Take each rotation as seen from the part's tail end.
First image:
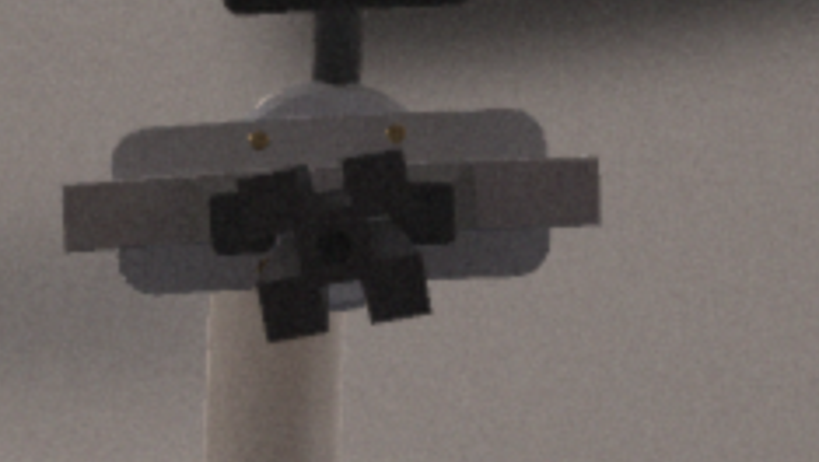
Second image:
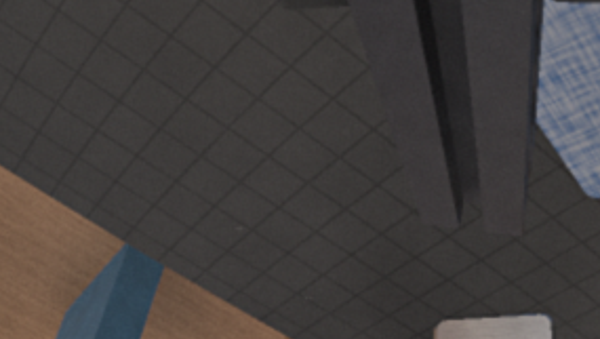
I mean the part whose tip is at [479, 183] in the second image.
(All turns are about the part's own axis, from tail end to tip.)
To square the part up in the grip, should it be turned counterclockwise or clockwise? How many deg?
8° counterclockwise

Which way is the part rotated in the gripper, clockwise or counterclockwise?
Clockwise
